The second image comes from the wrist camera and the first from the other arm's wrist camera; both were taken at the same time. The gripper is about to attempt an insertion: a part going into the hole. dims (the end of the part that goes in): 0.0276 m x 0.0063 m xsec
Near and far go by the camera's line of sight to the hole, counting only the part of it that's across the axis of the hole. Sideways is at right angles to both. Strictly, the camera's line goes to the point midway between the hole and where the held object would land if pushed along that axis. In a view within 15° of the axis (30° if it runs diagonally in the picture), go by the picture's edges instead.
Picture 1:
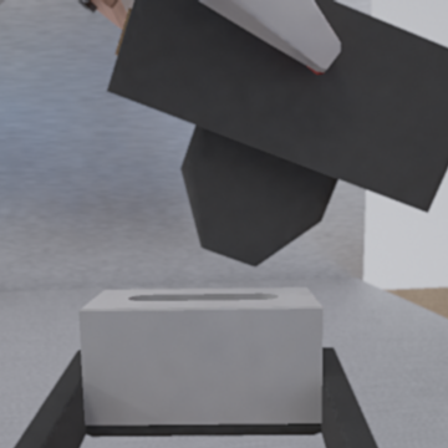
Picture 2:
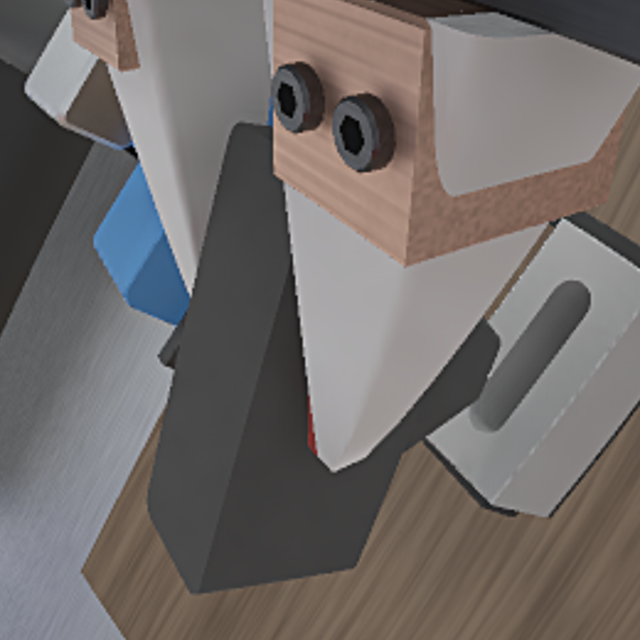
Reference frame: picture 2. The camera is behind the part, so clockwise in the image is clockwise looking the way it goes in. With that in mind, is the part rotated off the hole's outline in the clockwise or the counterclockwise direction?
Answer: It's rotated off in the counterclockwise direction.
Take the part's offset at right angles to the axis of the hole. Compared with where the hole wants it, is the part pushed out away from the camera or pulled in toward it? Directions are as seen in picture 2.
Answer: Pushed out
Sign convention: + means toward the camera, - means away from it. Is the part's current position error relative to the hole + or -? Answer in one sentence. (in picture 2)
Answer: The error is -.
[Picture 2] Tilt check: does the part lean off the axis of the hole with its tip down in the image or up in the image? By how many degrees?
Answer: Up, 20°
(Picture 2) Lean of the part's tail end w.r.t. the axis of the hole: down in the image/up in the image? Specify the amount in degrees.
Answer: Down, 20°
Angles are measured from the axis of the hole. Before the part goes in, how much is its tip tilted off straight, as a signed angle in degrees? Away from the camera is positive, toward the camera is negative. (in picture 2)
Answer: -8°
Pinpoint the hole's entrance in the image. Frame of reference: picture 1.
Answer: (203, 297)
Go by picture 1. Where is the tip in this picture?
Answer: (228, 256)
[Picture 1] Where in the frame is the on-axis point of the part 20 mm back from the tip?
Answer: (267, 154)
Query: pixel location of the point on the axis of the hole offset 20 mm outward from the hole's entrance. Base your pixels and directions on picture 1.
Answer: (201, 190)
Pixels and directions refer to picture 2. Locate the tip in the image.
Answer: (485, 368)
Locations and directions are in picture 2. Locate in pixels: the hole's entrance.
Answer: (529, 357)
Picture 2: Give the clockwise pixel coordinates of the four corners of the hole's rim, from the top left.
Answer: (566, 272), (599, 296), (490, 441), (461, 414)
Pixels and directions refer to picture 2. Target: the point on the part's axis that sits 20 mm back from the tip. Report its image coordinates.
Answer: (380, 370)
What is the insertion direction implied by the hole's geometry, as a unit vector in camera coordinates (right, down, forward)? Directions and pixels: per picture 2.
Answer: [0.67, 0.25, 0.69]
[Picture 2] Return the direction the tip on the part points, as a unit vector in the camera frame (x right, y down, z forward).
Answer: [0.86, -0.01, 0.51]
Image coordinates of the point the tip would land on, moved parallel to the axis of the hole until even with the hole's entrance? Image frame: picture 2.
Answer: (508, 380)
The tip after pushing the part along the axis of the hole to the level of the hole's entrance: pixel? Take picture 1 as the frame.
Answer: (229, 297)
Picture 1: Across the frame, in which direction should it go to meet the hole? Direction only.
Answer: left
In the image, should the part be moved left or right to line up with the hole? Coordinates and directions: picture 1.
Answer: Left
